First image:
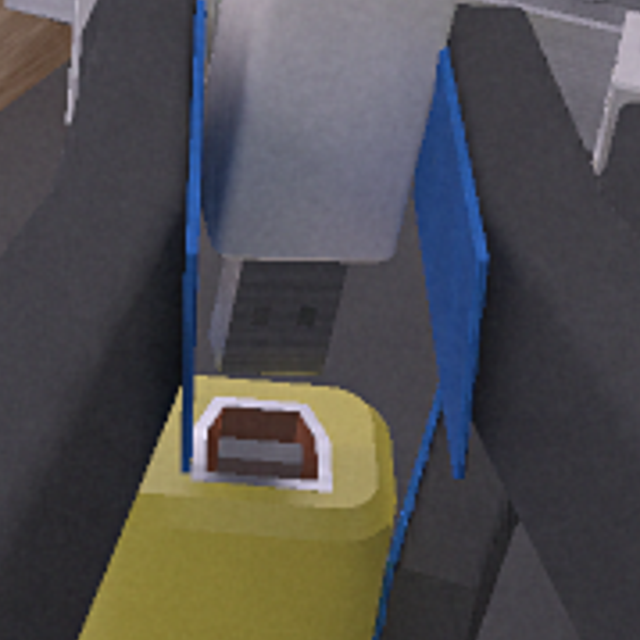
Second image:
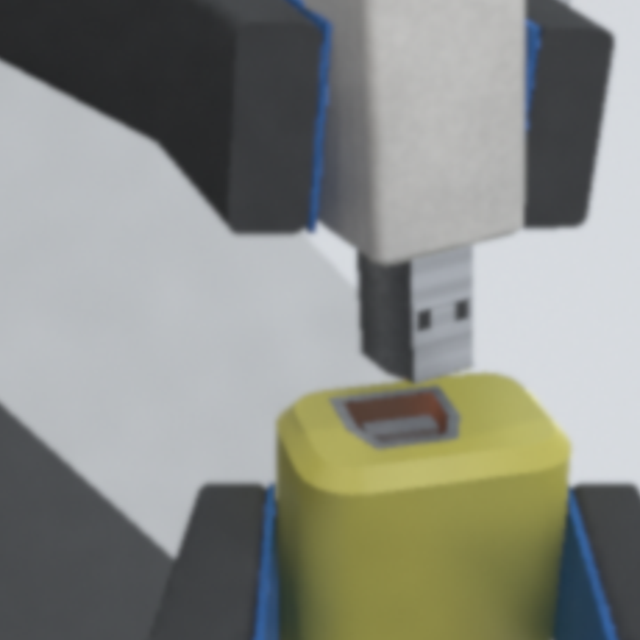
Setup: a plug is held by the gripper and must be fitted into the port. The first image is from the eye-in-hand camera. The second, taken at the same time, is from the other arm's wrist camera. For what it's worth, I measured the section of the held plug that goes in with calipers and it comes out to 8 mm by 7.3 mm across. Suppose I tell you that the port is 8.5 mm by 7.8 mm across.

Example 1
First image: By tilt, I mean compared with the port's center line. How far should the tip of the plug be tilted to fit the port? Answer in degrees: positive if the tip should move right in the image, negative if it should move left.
+4°
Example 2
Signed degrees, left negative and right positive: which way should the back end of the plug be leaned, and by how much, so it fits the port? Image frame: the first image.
-4°
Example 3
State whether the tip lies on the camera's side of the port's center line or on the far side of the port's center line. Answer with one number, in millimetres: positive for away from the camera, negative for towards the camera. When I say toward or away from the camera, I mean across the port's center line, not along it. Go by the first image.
2.8
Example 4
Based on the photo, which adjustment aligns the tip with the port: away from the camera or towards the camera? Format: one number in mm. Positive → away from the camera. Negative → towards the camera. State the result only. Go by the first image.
-2.8
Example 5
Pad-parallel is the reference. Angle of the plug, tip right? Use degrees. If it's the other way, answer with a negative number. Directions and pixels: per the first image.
-8
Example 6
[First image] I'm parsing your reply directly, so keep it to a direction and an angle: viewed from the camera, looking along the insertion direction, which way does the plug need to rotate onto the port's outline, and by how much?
clockwise 11°
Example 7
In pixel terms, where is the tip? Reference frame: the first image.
(260, 344)
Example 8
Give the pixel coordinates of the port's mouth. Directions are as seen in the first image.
(261, 442)
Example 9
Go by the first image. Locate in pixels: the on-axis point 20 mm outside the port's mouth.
(292, 223)
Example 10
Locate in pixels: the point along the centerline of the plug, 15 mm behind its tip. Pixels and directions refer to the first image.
(296, 182)
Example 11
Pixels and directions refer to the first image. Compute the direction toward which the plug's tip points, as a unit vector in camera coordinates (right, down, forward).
[-0.18, 0.89, 0.42]
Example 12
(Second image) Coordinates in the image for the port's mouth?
(400, 417)
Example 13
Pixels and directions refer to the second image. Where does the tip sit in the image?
(422, 360)
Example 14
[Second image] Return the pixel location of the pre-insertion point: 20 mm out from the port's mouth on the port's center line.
(408, 204)
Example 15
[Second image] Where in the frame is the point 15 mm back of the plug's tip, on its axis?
(418, 193)
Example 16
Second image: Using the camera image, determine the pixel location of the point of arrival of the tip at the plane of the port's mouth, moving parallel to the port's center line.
(419, 431)
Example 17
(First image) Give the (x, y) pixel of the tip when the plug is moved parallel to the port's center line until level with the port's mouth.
(251, 416)
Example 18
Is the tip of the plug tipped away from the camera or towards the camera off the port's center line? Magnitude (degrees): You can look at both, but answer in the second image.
0°
